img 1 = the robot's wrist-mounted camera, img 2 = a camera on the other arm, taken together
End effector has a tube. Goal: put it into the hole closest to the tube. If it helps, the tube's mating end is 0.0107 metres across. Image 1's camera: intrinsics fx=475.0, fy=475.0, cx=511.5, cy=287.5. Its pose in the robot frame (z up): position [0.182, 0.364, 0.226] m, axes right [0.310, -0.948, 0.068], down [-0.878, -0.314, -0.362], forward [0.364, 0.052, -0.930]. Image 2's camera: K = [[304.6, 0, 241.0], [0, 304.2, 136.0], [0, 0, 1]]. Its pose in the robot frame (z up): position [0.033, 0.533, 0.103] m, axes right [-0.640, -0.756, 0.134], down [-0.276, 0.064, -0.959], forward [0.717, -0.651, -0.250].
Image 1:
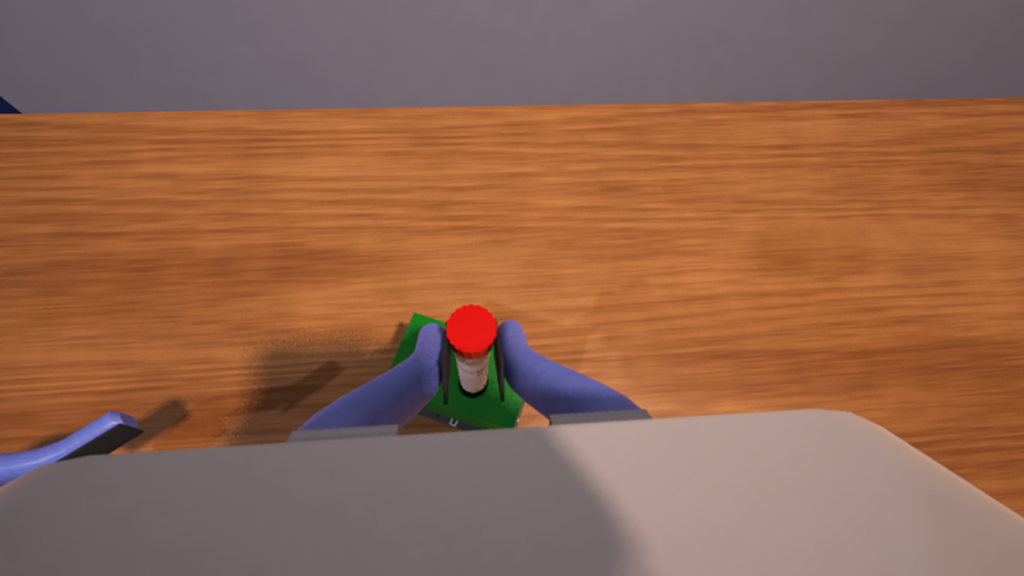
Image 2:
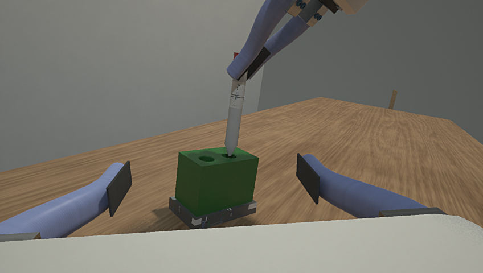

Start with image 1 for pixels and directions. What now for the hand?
It's lined up and straight, so guide it straight in.
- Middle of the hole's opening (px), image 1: [473, 383]
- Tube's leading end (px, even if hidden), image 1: [473, 383]
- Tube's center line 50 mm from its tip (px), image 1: [472, 356]
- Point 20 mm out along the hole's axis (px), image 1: [472, 373]
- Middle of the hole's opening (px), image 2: [229, 155]
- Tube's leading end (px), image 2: [229, 155]
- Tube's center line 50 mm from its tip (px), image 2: [237, 95]
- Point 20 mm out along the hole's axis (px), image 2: [232, 132]
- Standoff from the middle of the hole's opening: 0 mm
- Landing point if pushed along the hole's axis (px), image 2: [229, 155]
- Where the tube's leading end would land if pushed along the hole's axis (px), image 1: [473, 383]
